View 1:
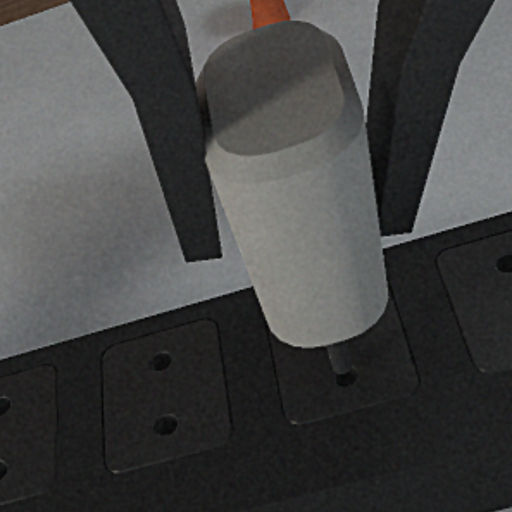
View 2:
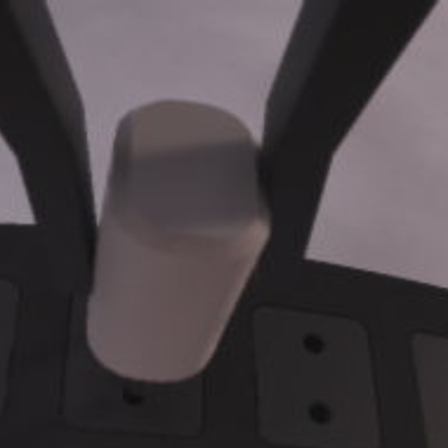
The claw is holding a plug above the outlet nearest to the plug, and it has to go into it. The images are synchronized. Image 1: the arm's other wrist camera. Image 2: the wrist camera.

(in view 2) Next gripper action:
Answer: It's lined up and straight, so guide it straight in.
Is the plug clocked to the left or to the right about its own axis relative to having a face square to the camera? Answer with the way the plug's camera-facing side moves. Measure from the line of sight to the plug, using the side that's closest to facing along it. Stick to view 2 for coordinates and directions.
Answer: Right
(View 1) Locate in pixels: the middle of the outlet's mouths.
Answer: (337, 343)
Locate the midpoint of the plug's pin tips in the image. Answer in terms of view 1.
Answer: (334, 334)
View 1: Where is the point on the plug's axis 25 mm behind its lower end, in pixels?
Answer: (312, 247)
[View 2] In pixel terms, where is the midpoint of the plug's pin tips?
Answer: (138, 349)
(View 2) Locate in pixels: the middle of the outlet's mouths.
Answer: (135, 356)
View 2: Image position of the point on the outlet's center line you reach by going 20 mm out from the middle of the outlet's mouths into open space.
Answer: (150, 303)
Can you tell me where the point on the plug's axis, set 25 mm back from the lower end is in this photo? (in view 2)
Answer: (158, 279)
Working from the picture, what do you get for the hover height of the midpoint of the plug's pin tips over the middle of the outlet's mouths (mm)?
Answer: 2.9 mm
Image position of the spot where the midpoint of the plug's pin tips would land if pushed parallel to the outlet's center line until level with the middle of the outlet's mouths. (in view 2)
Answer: (136, 356)
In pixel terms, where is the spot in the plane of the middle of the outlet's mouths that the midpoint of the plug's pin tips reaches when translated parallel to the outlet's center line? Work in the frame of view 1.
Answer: (336, 343)
